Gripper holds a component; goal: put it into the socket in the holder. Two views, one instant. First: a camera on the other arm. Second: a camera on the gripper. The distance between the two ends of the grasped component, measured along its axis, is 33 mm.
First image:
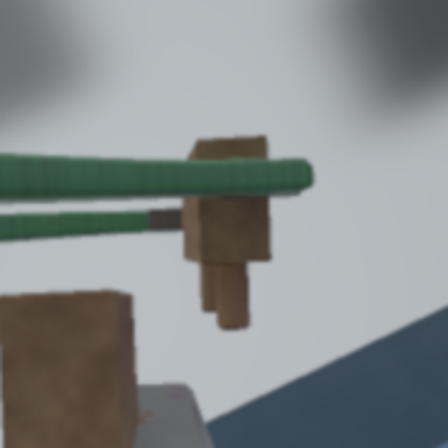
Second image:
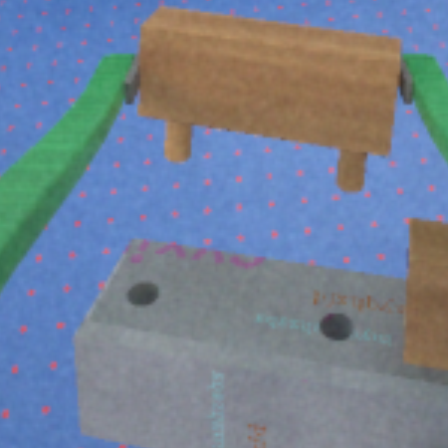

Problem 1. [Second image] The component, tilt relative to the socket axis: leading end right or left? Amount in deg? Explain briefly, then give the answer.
Leading end at [261, 171]
30 mm back along its center line: [270, 46]
If it were straight, that would be at [261, 45]
The difference has a component of 9.1 px right
At about 4.7 px/mm, that's 9.1 / 4.7 = 1.9 mm
Its back end leans asin(1.9 / 30) = 4° that way, so its leading end points left
Final answer: Left, 4 deg
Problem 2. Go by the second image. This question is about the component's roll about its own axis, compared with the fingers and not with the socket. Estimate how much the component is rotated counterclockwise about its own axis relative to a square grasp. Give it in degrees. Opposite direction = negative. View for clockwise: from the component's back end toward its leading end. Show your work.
Across its leading end, its midline runs from [165, 154] to [362, 188]
Square in the fingers, that would run from [161, 165] to [362, 177]
So it's rolled about 11° clockwise
Final answer: -11
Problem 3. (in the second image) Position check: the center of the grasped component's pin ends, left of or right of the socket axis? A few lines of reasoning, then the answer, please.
Leading end at [261, 171], socket at [237, 309]
Gap along the axis ≈ 15.6 mm
Pushed straight in, it lands at [262, 232]
Its miss has a component of 25.0 px right
Scale that way ≈ 4.73 px/mm
Offset = 25.0 / 4.73 = 5.3 mm
Final answer: Right
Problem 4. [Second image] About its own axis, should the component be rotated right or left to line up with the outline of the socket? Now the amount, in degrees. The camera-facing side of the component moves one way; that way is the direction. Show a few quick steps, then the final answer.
Across its leading end, its midline runs from [165, 154] to [362, 188]
Matched to the socket, that would run from [166, 153] to [362, 190]
So it's rolled about 1° right
Final answer: Left, 1 deg
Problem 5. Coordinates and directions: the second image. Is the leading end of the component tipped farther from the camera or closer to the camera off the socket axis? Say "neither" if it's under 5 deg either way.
neither
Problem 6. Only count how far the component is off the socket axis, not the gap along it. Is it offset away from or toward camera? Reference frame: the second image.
Away
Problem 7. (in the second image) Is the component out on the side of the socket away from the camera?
Yes
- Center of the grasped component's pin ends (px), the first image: [222, 319]
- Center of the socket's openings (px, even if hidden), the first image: [114, 399]
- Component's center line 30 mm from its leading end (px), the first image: [217, 172]
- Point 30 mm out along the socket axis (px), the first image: [107, 254]
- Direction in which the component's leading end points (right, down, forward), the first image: [0.05, 1.00, 0.06]
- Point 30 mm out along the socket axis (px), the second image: [235, 173]
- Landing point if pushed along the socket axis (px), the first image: [226, 395]
